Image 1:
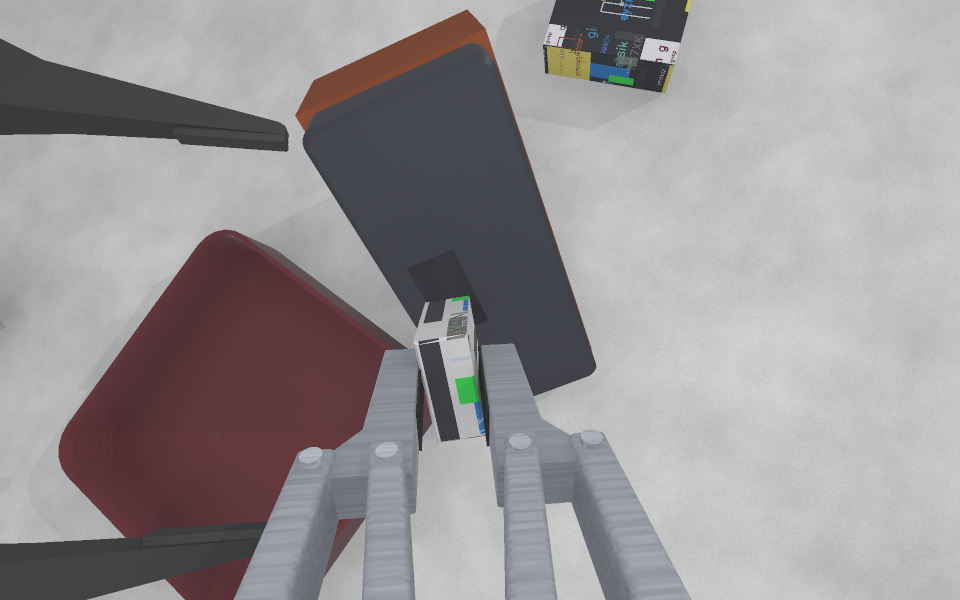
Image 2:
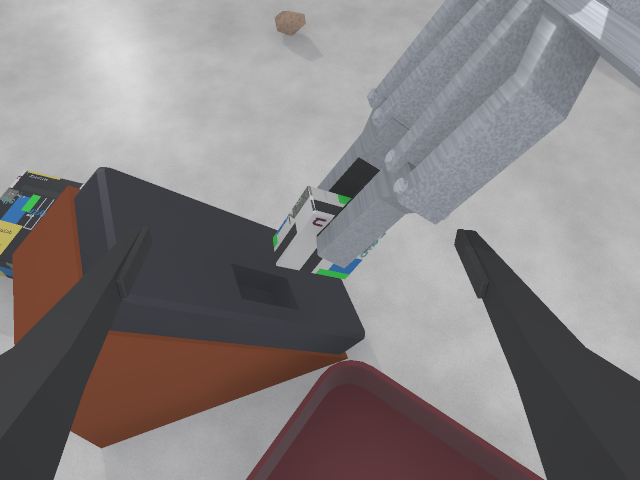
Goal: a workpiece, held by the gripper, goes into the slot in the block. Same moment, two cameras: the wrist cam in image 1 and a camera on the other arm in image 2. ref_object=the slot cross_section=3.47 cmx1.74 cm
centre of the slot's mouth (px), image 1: (449, 295)
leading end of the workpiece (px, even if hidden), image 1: (456, 342)
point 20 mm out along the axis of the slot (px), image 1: (455, 331)
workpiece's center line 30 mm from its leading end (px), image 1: (451, 388)
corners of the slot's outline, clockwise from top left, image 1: (406, 268), (453, 249), (488, 320), (446, 336)
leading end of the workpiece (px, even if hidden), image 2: (308, 260)
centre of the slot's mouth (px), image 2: (266, 287)
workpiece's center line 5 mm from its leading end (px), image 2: (314, 252)
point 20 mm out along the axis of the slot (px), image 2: (299, 260)
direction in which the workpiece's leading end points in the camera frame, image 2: [-0.48, 0.62, 0.62]
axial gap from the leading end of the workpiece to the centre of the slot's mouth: 22.8 mm
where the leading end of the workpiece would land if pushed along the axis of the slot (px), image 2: (271, 290)
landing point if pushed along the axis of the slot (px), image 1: (449, 301)
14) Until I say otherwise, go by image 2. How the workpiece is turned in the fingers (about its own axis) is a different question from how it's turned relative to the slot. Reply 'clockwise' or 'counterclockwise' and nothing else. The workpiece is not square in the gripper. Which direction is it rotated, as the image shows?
counterclockwise
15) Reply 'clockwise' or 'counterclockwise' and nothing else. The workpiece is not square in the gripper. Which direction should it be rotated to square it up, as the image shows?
clockwise
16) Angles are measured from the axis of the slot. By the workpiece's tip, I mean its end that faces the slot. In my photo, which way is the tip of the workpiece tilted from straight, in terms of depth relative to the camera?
Away from the camera
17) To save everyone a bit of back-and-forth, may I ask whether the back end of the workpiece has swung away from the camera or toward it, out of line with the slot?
Toward
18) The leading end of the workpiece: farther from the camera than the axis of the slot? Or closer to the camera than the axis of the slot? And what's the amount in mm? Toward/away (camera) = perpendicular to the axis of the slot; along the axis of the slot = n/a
farther, 1.6 mm
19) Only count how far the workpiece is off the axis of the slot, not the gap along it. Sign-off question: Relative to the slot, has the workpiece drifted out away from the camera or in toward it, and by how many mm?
Out away from the camera, 1.6 mm
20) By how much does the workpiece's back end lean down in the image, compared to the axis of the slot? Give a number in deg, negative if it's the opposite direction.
-10
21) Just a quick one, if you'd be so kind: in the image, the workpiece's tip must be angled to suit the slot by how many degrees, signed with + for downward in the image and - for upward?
-10°
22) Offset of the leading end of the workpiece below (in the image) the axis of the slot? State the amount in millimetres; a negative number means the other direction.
2.2
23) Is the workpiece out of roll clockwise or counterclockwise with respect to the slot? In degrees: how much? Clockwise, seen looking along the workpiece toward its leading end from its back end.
clockwise, 13°
